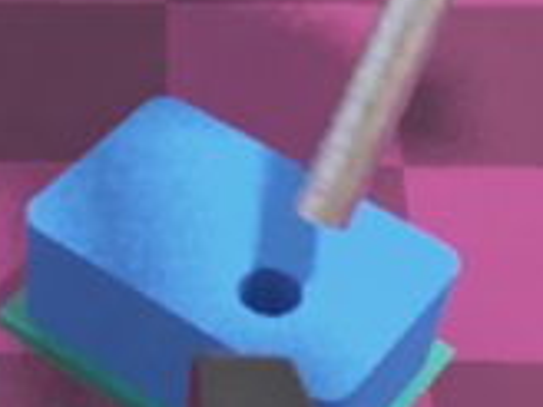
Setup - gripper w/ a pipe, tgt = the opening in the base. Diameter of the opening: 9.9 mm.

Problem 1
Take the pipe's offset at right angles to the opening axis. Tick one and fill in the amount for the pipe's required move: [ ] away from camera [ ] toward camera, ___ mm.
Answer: Toward camera, 4.3 mm
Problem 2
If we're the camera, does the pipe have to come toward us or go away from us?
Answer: toward us
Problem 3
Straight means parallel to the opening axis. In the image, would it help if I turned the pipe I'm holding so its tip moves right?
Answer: Yes
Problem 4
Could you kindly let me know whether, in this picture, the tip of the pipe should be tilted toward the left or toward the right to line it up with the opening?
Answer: The tip should be tilted toward the right.
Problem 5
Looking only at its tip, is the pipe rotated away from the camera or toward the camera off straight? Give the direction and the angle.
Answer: Toward the camera, 29°
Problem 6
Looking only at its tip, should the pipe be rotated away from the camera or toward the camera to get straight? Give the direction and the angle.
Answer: Away from the camera, 29°
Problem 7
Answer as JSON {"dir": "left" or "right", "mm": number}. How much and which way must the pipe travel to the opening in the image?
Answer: {"dir": "left", "mm": 5.1}
